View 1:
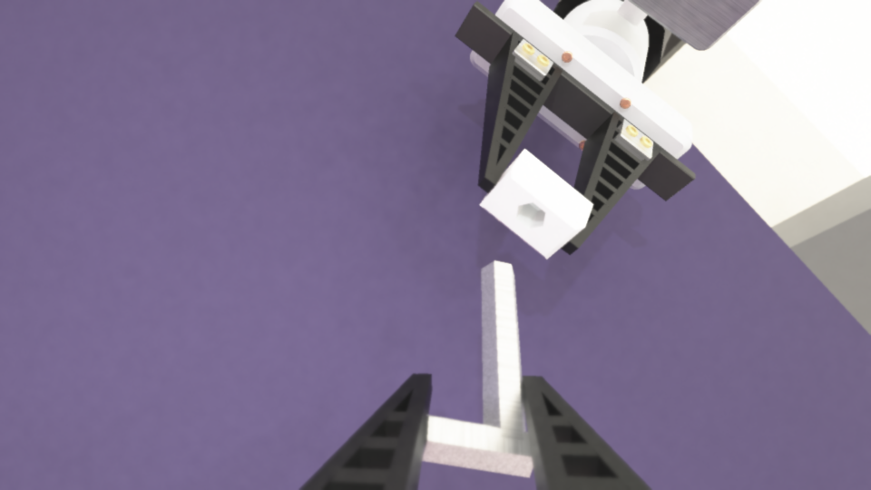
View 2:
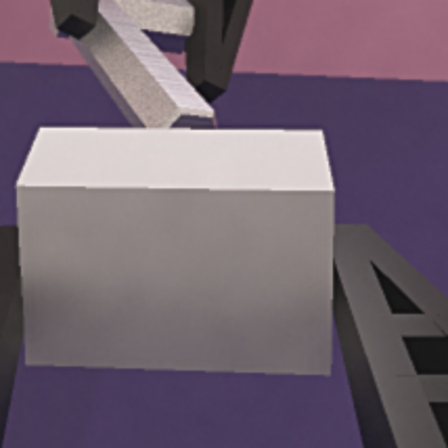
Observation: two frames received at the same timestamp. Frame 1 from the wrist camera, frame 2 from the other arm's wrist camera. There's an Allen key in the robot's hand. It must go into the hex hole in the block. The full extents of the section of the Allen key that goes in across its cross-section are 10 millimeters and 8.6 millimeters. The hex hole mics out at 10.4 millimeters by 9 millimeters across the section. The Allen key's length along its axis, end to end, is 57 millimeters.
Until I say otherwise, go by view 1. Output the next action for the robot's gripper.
Tilt the Allen key's rear end 22.0° left and 2.1° towards the camera, pivoting on its leading end. Roll it 15.5° clockwise, as seen from its rear end. Shift the Allen key 1 mm right and 5 mm towards the camera. Then guide it straight in.
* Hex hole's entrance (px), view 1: (530, 215)
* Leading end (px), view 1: (497, 270)
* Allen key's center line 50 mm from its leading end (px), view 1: (505, 441)
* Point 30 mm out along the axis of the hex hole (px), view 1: (501, 271)
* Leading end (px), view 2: (189, 141)
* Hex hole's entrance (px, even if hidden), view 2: (182, 194)
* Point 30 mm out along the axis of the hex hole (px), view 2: (191, 95)
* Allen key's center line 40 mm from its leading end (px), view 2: (105, 36)
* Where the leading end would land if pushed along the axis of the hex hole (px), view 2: (181, 234)
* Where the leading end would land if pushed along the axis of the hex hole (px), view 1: (522, 224)
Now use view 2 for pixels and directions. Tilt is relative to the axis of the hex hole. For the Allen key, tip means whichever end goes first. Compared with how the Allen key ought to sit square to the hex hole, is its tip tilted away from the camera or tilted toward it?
Away from the camera
